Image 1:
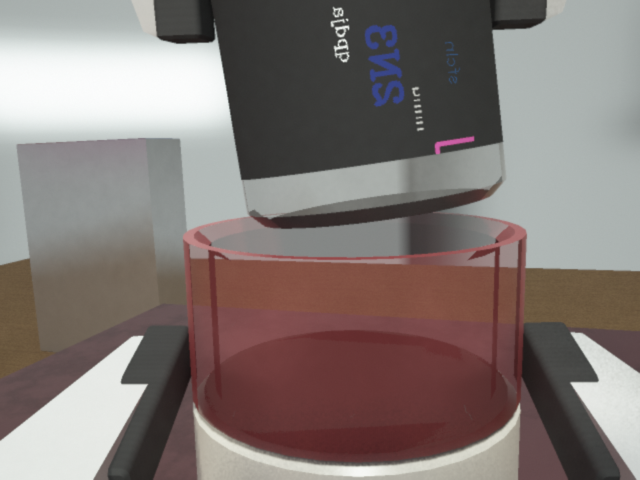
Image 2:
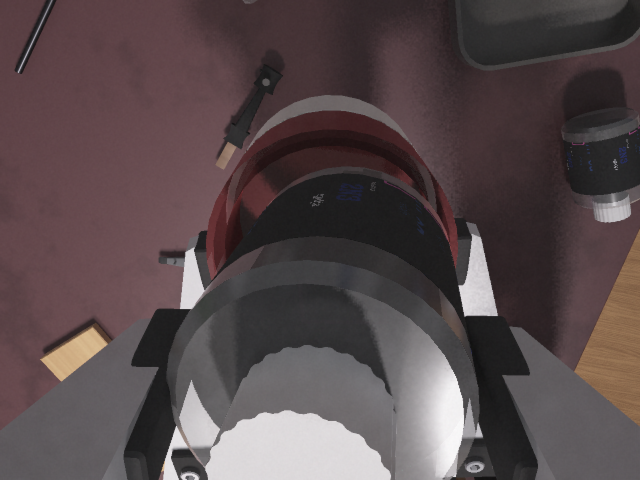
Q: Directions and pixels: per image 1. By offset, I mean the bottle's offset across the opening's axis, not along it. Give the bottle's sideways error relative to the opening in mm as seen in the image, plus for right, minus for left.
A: +3.7 mm

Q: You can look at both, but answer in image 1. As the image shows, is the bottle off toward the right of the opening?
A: Yes

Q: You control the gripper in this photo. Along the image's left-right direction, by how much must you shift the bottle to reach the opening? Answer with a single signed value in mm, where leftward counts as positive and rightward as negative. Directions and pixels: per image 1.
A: +3.7 mm

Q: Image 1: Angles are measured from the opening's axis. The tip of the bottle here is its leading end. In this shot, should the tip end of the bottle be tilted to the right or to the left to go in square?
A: It should be tilted to the left.

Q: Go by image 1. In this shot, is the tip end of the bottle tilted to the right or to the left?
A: It's tilted to the right.
